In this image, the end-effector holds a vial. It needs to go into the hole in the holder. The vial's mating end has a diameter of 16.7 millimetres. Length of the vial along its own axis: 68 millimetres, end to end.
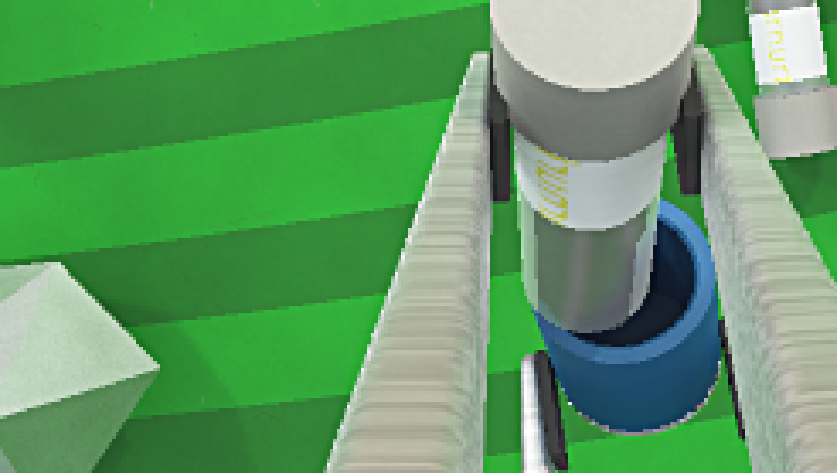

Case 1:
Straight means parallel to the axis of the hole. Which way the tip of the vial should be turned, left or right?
It should be turned to the right.

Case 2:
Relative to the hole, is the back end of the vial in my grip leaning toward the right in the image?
Yes

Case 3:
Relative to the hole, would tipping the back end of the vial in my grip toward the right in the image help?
No

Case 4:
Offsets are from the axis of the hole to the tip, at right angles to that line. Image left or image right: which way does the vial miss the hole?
Image left

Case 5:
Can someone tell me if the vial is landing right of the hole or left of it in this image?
It's landing left of it.

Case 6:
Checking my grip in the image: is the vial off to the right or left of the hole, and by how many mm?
Left, 4 mm
